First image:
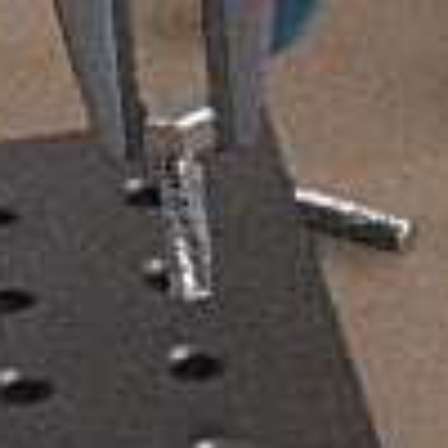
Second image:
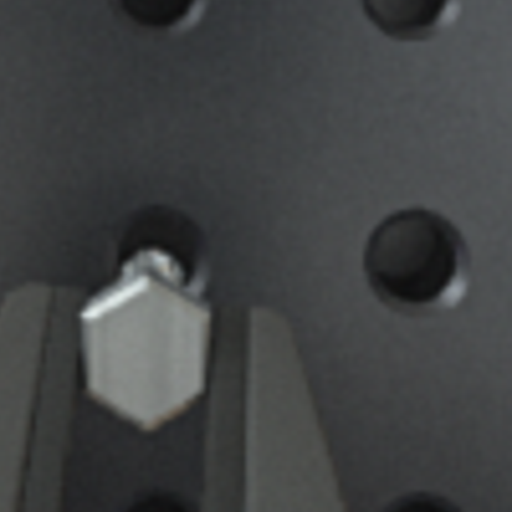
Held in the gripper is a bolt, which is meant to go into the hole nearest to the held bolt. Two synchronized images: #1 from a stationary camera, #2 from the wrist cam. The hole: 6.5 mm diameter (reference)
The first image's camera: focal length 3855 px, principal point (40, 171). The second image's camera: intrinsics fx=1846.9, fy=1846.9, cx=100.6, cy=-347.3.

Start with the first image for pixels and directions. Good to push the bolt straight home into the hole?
Yes. It's lined up and straight, so push it straight in.
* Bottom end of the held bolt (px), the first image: (191, 289)
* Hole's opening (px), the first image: (195, 362)
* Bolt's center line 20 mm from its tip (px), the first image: (178, 138)
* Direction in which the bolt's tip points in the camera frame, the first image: [0.09, 0.87, 0.48]
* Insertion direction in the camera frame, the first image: [0.09, 0.87, 0.48]
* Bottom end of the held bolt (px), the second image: (152, 286)
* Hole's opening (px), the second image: (157, 259)
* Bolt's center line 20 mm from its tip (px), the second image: (147, 340)
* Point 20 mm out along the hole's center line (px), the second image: (153, 305)
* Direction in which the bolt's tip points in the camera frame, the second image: [0.04, 0.17, 0.99]
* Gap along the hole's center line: 9.8 mm
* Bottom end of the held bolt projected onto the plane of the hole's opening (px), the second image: (153, 265)
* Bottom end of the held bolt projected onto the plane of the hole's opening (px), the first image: (197, 360)
